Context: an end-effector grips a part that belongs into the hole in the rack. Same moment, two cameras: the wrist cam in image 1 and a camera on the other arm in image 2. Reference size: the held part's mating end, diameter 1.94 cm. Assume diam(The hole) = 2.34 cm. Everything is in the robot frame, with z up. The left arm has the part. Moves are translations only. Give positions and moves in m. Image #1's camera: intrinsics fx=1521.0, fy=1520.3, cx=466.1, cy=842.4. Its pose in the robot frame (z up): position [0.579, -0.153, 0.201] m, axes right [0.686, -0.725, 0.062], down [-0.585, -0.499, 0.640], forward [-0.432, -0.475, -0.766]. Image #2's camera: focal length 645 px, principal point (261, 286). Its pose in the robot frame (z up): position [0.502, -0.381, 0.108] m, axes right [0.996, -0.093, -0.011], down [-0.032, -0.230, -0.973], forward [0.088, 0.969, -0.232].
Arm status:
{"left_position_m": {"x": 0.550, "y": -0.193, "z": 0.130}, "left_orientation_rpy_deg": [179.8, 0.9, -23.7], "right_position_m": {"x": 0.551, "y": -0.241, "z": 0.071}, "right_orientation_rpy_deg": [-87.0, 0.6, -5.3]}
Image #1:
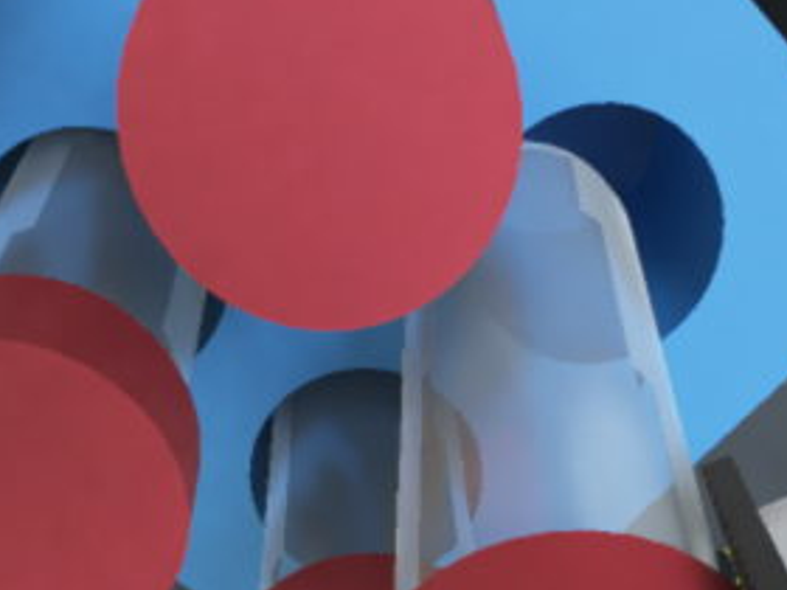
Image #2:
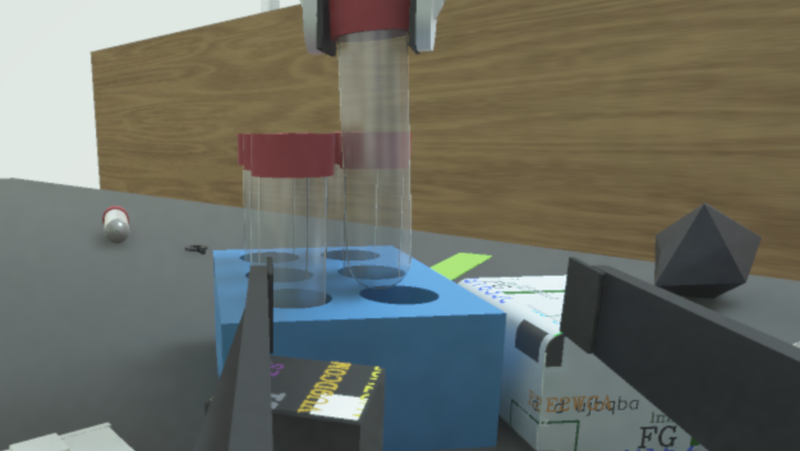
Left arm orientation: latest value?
[179.8, 0.9, -23.7]
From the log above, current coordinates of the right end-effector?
{"x": 0.551, "y": -0.241, "z": 0.071}
